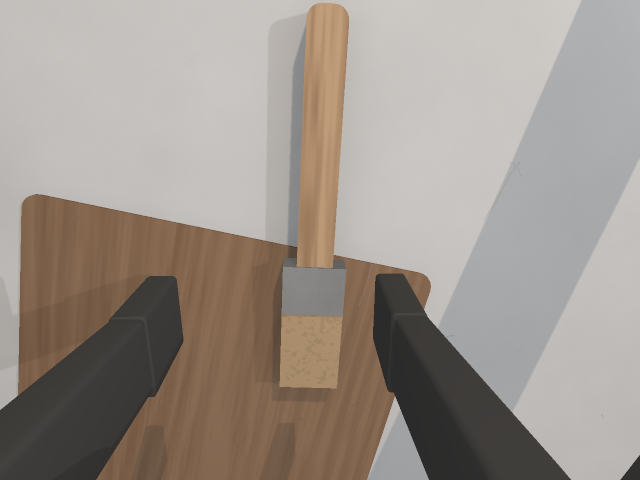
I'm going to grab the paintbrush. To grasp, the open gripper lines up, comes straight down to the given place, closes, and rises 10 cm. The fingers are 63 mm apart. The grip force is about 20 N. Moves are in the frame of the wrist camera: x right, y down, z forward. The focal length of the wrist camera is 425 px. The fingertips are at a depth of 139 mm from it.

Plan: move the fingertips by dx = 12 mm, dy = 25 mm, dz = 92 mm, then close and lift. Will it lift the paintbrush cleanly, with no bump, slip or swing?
Yes
